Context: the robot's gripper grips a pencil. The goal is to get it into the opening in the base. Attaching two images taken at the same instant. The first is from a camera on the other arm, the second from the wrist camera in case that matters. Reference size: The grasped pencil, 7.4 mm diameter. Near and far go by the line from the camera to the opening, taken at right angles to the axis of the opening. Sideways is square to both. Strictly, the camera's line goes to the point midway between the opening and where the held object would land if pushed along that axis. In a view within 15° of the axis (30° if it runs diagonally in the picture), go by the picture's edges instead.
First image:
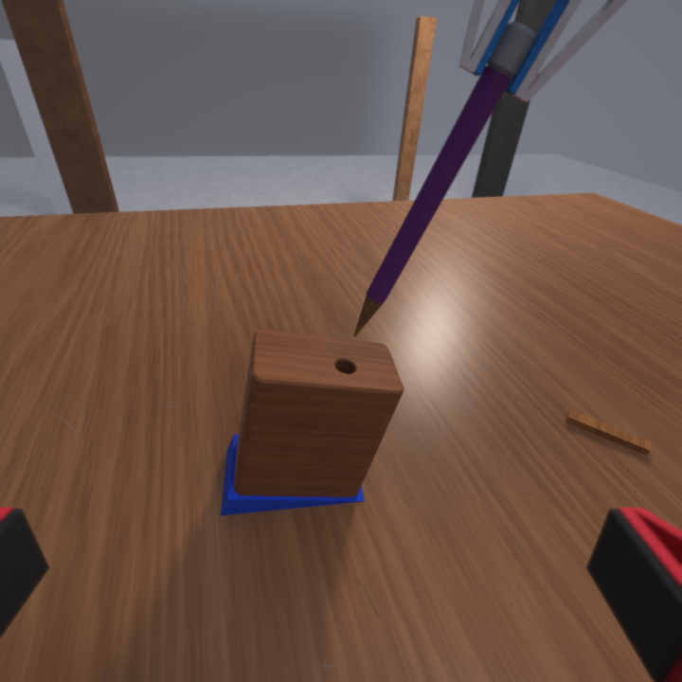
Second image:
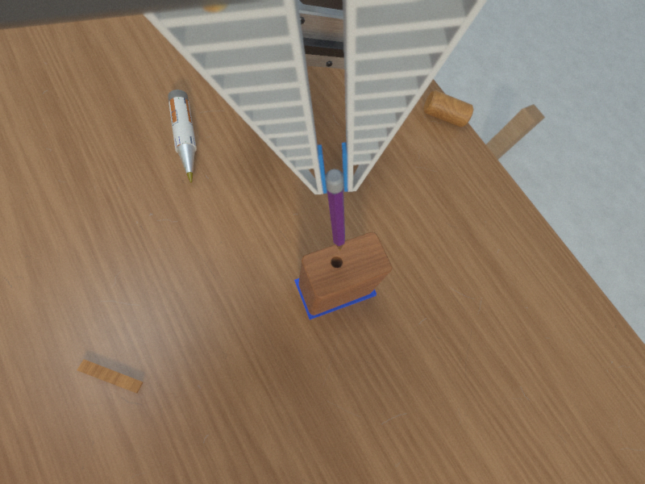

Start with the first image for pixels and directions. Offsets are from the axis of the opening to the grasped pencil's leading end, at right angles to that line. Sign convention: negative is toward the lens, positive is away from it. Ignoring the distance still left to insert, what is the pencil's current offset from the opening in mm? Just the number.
-2.9
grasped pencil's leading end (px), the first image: (354, 335)
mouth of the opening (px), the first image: (345, 366)
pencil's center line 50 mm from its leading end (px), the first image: (429, 198)
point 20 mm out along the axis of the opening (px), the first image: (360, 321)
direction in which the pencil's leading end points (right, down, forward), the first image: [-0.39, 0.74, 0.55]
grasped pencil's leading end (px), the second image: (340, 249)
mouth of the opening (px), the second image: (336, 261)
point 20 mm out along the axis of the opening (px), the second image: (341, 251)
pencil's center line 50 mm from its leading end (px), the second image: (337, 216)
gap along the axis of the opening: 15.5 mm
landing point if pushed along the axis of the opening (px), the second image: (337, 257)
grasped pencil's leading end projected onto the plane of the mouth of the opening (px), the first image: (343, 370)
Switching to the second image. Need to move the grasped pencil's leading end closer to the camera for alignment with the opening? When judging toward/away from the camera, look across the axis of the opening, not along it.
yes
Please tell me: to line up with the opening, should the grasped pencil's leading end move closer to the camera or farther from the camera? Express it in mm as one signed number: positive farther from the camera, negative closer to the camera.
-2.7
